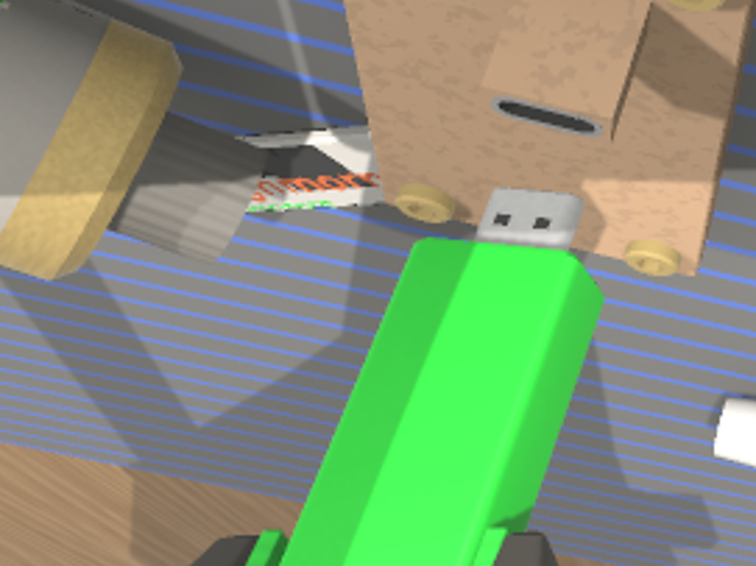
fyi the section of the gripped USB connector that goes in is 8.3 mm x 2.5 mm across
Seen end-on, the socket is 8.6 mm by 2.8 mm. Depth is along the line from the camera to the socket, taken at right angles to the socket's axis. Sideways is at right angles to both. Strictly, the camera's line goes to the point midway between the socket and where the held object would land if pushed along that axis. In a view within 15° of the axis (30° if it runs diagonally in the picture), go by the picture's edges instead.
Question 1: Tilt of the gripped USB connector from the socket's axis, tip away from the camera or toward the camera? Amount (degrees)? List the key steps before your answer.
If it were straight, the gripped USB connector would be seen about 67° from end-on
It's seen about 64° from end-on
Its tail end leans 67 - 64 = 3° toward the camera, so its tip points away from the camera
Answer: 3° away

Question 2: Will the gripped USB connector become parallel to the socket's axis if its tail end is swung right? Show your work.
Tip at [539, 196]
30 mm back along its center line: [415, 523]
If it were straight, that would be at [425, 530]
The difference has a component of 11.8 px left
At about 13.52 px/mm, that's 11.8 / 13.52 = 0.9 mm
Its tail end leans asin(0.9 / 30) = 2° that way, so its tip points right
Answer: yes

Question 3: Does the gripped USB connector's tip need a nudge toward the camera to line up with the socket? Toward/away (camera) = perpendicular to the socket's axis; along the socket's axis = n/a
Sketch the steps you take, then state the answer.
Tip at [539, 196], socket at [547, 117]
Gap along the axis ≈ 8.2 mm
Pushed straight in, it lands at [567, 115]
Its miss has a component of 7.5 px toward the camera
Scale that way ≈ 4.78 px/mm
Offset = 7.5 / 4.78 = 1.6 mm
Answer: no

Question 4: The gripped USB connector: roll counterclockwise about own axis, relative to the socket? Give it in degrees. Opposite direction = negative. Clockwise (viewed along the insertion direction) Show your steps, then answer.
Across its tip, its midline runs from [495, 191] to [584, 200]
Matched to the socket, that would run from [492, 183] to [587, 208]
So it's rolled about 21° counterclockwise
Answer: 21

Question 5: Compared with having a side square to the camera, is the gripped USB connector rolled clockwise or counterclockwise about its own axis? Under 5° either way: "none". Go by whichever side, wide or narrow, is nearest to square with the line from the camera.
counterclockwise
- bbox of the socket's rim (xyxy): [498, 100, 594, 133]
